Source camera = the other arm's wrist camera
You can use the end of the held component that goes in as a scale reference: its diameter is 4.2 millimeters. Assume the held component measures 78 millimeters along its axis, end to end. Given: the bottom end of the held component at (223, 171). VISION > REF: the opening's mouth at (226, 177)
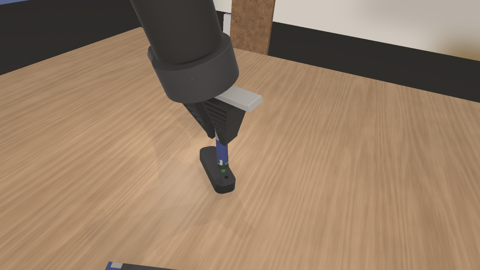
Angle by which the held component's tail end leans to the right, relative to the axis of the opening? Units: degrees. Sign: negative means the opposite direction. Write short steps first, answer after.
Leading end at (223, 171)
20 mm back along its center line: (222, 154)
If it were straight, that would be at (224, 155)
The difference has a component of 2.1 px to the left
At about 1.04 px/mm, that's 2.1 / 1.04 = 2.0 mm
Its tail end leans asin(2.0 / 20) = 6° that way, so its leading end points to the right
So: -6
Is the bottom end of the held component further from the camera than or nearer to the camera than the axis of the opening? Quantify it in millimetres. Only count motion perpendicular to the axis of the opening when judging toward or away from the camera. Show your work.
Leading end at (223, 171), opening at (226, 177)
Gap along the axis ≈ 7.2 mm
Pushed straight in, it lands at (223, 176)
Its miss has a component of 0.6 px further from the camera
Scale that way ≈ 0.69 px/mm
Offset = 0.6 / 0.69 = 0.9 mm
So: 0.9 mm further
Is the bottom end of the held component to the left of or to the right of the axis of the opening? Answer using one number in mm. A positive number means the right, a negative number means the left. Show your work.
Leading end at (223, 171), opening at (226, 177)
Gap along the axis ≈ 7.2 mm
Pushed straight in, it lands at (223, 176)
Its miss has a component of 3.4 px to the left
Scale that way ≈ 0.99 px/mm
Offset = 3.4 / 0.99 = 3.4 mm
So: -3.4
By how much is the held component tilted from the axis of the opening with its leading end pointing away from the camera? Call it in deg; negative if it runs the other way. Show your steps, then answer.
If it were straight, the held component would be seen about 48° from end-on
It's seen about 53° from end-on
Its tail end leans 53 - 48 = 5° further from the camera, so its leading end points nearer to the camera
So: -5
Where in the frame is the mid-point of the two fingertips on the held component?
(222, 136)
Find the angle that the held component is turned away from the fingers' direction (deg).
17
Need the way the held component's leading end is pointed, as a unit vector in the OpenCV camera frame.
[0.01, 0.86, 0.50]
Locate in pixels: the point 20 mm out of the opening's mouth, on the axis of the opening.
(227, 162)
